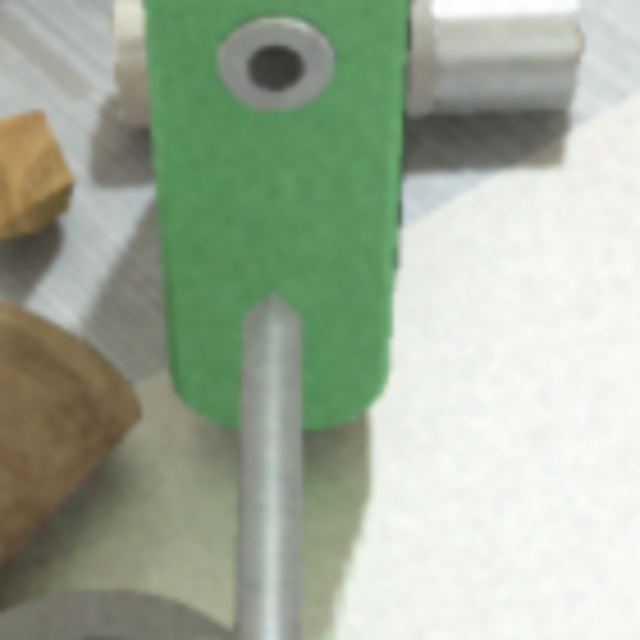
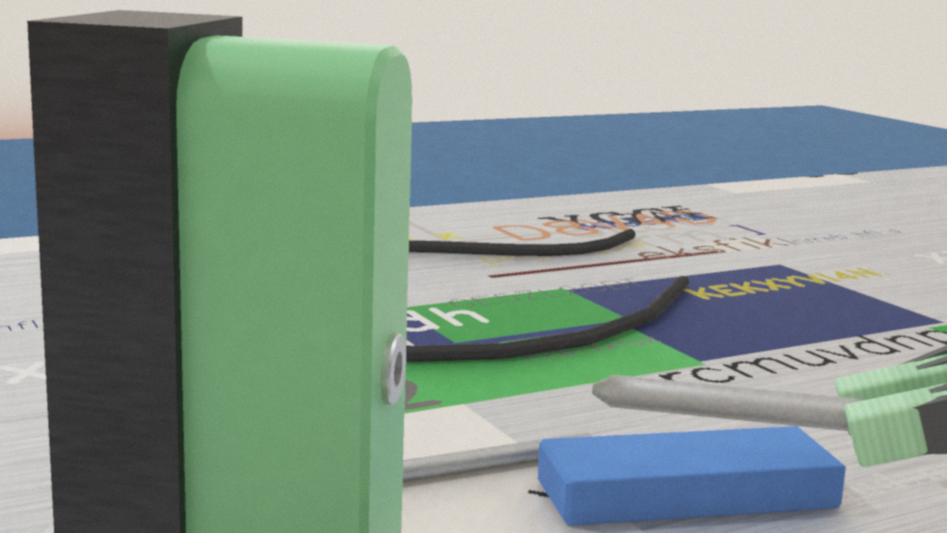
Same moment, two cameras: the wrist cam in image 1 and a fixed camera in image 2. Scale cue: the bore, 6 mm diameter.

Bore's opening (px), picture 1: (275, 67)
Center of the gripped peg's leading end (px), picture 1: (272, 300)
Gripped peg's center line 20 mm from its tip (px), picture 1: (270, 468)
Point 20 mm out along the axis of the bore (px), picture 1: (274, 201)
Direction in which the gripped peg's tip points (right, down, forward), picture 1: [0.04, -0.75, 0.66]
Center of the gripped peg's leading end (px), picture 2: (592, 389)
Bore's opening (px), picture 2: (398, 369)
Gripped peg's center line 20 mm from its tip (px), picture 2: (715, 401)
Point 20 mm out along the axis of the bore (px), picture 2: (514, 380)
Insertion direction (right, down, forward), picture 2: [-0.98, -0.08, 0.17]
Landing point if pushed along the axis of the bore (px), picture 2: (398, 369)
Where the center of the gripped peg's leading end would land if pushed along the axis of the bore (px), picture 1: (275, 68)

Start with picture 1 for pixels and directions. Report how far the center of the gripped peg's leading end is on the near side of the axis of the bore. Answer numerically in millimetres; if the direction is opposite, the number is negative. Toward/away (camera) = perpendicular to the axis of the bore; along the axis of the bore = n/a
0

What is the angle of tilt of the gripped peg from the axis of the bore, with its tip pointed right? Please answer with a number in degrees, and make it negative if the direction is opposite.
0.0
